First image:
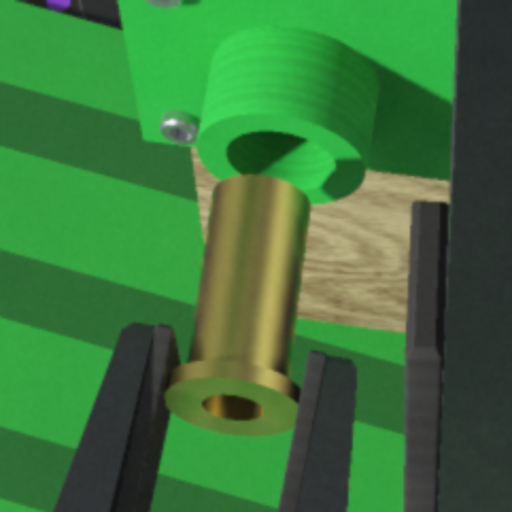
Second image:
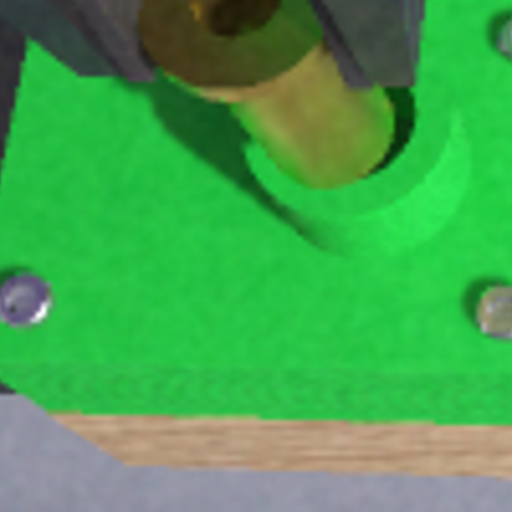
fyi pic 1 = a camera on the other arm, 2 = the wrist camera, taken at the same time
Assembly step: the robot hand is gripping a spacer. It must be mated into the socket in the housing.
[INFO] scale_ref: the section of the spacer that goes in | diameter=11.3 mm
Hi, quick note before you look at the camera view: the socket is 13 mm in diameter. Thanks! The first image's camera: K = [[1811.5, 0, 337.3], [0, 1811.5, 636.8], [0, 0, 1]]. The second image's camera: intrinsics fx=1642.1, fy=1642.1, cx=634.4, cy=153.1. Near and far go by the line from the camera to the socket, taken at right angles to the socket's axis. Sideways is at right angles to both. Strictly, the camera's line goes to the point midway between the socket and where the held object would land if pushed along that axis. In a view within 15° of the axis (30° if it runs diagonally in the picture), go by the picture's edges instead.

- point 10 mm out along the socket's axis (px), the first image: (267, 238)
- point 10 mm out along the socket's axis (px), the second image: (321, 70)
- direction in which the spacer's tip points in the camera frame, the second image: [0.10, 0.37, 0.92]
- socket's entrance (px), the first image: (280, 161)
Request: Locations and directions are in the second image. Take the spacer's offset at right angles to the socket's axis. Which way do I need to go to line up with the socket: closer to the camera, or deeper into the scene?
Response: Deeper into the scene.
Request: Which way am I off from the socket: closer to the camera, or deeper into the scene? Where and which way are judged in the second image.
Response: Closer to the camera.
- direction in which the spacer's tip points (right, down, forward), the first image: [0.11, -0.95, 0.28]
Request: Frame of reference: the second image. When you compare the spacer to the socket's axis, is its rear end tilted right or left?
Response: left
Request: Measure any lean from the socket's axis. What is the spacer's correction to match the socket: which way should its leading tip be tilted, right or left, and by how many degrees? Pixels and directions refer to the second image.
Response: Left, 2 degrees
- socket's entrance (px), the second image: (347, 117)
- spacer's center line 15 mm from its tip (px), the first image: (244, 321)
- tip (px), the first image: (261, 201)
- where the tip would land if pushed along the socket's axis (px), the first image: (272, 139)
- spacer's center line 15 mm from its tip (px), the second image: (279, 55)
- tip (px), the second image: (330, 129)
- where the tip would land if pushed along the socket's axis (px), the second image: (350, 164)
